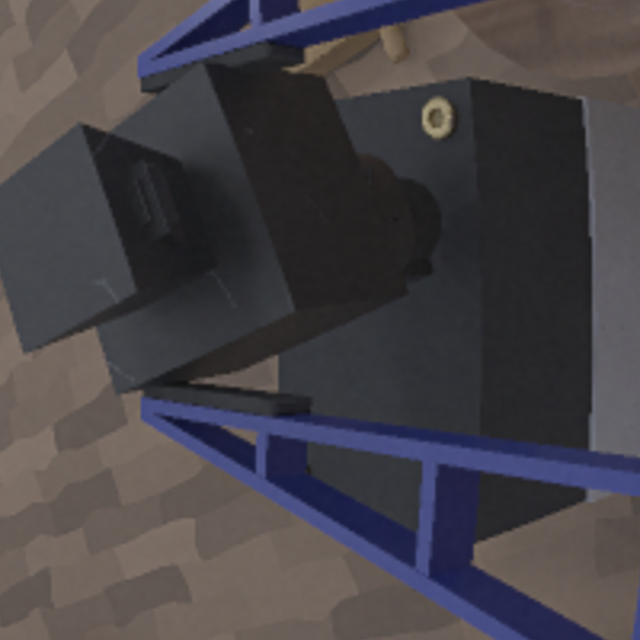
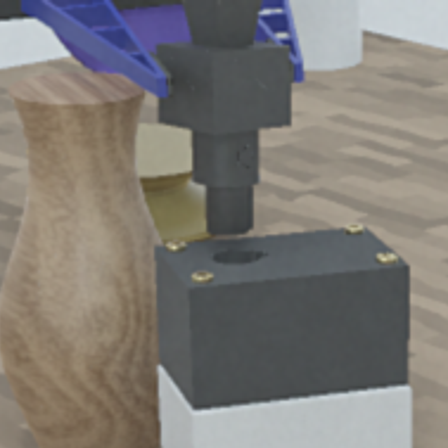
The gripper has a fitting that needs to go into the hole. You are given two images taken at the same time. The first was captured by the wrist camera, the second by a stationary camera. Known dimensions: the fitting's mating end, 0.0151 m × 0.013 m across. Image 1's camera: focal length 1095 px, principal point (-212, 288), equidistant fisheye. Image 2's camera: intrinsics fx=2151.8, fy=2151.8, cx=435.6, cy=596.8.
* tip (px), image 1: (406, 222)
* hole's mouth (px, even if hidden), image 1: (386, 226)
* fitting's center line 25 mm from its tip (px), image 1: (312, 227)
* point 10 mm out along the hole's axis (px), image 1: (347, 226)
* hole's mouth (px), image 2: (235, 256)
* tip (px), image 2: (227, 232)
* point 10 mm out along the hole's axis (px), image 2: (234, 223)
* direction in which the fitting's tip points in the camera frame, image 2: [-0.01, 0.94, 0.35]
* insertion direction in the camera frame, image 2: [-0.01, 0.89, 0.45]
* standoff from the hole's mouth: 5 mm
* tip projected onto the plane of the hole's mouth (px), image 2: (228, 248)
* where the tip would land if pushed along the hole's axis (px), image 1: (426, 223)

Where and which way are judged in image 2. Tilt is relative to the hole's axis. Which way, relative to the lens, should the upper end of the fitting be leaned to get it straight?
Toward the lens

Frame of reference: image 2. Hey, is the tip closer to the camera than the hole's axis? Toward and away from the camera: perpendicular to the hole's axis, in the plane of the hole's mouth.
no

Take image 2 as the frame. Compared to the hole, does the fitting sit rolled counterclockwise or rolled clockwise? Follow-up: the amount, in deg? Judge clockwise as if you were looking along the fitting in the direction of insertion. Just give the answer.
21° counterclockwise

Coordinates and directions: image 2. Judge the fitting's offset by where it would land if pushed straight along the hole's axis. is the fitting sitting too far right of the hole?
no

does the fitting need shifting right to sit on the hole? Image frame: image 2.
yes
